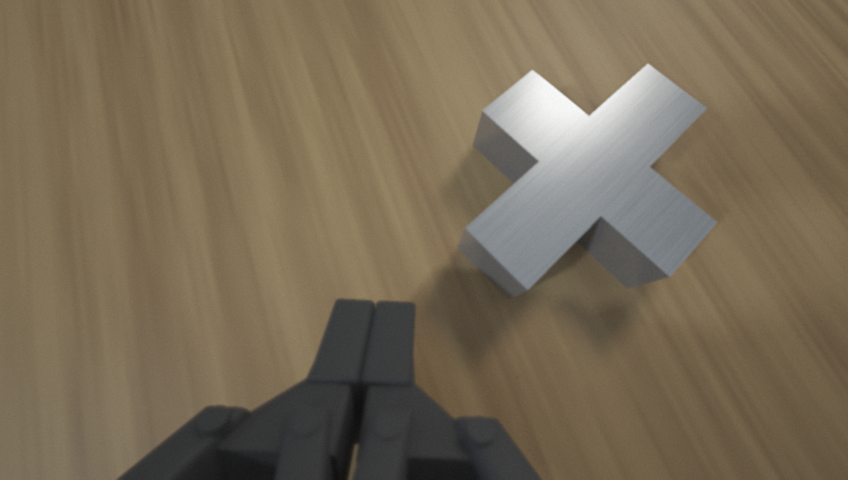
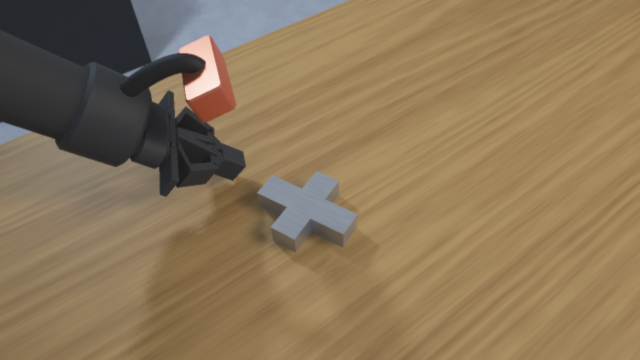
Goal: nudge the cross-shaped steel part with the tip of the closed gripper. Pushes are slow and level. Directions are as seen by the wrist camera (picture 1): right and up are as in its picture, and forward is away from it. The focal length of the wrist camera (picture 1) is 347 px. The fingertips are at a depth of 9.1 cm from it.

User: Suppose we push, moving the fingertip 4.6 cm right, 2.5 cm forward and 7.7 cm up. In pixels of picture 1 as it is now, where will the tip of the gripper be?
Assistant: (525, 82)

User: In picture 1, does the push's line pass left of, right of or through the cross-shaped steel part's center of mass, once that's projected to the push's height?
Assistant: Left of it

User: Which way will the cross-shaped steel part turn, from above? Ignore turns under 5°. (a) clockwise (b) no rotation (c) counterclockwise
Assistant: a

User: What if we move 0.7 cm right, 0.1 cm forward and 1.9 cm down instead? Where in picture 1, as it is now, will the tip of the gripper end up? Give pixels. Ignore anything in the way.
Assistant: (405, 402)
